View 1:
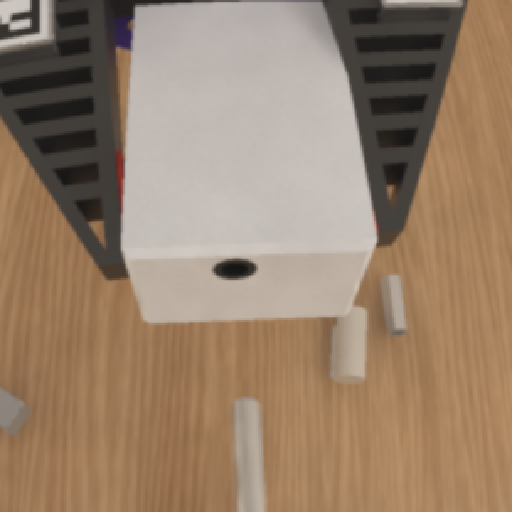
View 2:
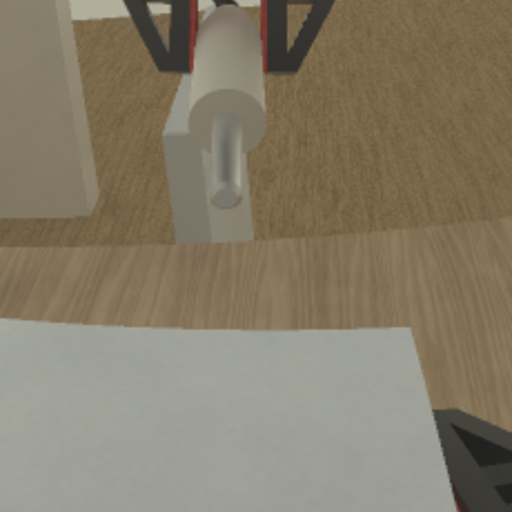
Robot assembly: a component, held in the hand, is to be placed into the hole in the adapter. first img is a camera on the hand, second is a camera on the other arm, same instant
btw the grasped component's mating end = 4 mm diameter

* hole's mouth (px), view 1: [234, 269]
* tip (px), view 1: [245, 401]
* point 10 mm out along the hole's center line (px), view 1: [237, 327]
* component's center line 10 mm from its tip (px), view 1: [249, 472]
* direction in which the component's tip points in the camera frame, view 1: [-0.04, -0.87, 0.49]
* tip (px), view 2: [225, 198]
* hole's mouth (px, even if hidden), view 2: [224, 367]
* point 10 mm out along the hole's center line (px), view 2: [226, 309]
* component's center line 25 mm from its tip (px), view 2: [227, 99]
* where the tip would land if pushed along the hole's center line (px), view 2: [221, 316]
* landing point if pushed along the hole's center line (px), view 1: [237, 249]
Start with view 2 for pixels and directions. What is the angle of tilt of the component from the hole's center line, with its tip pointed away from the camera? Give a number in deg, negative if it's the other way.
5
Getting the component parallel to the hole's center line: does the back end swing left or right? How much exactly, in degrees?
0 degrees
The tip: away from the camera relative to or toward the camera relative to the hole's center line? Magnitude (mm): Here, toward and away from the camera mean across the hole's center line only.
6.4 mm toward
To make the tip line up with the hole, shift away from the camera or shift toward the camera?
away
